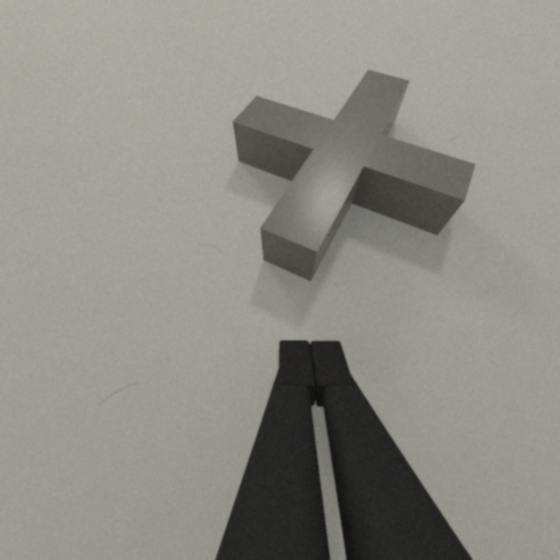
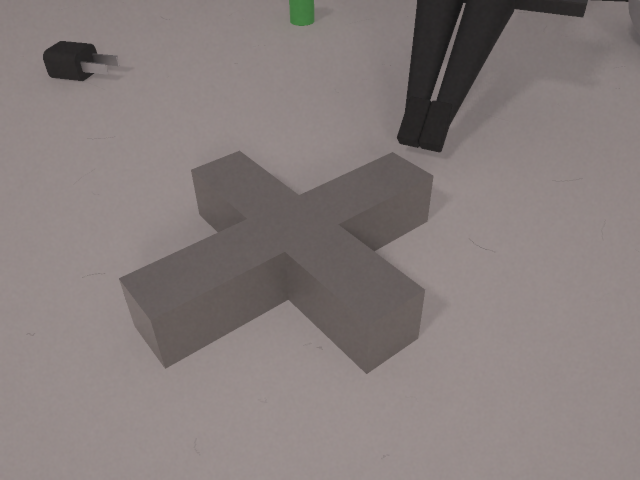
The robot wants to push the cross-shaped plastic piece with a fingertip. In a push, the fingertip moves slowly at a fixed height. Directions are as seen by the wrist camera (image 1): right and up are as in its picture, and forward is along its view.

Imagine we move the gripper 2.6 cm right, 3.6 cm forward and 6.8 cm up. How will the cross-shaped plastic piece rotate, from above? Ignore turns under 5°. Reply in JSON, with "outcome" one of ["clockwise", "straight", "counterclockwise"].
{"outcome": "straight"}
